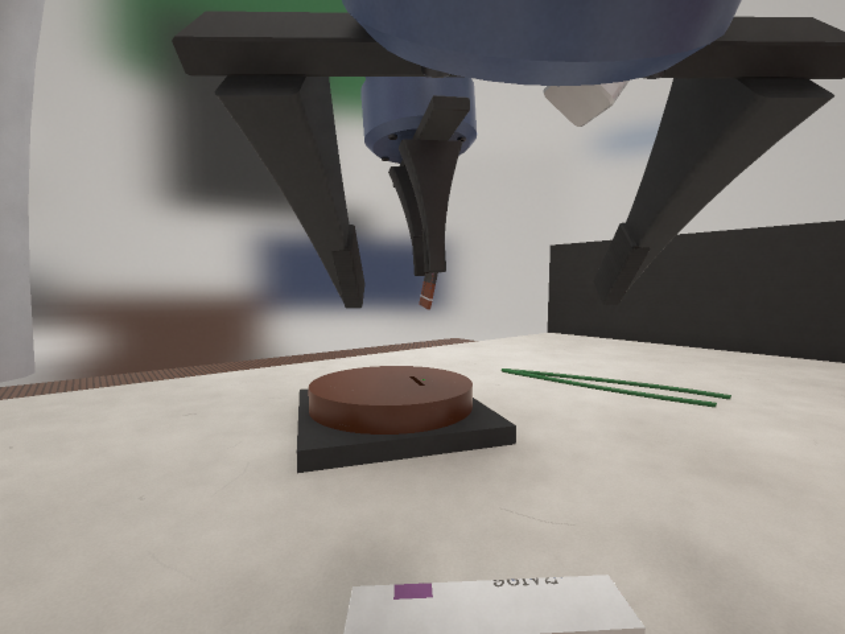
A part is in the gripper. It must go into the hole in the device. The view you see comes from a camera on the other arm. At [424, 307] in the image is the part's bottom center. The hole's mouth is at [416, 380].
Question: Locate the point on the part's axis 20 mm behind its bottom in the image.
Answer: [430, 275]

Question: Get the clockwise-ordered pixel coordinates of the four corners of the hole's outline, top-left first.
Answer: [408, 376], [413, 376], [425, 385], [419, 385]

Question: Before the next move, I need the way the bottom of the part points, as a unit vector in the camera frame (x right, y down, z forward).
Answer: [-0.20, 0.97, 0.11]

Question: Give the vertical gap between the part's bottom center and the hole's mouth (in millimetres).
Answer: 45 mm

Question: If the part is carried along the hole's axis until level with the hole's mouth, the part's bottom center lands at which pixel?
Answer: [423, 379]

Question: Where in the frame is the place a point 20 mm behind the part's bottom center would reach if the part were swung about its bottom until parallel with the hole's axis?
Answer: [424, 274]

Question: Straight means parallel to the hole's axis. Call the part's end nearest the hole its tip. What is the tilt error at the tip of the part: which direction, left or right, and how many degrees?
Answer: Left, 11°

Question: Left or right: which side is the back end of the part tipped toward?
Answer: Right

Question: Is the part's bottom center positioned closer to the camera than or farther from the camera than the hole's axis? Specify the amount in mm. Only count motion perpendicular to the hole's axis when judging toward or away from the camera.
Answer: Unclear from this view: probably between 4 mm closer and 11 mm farther. A closer look or another angle would help.
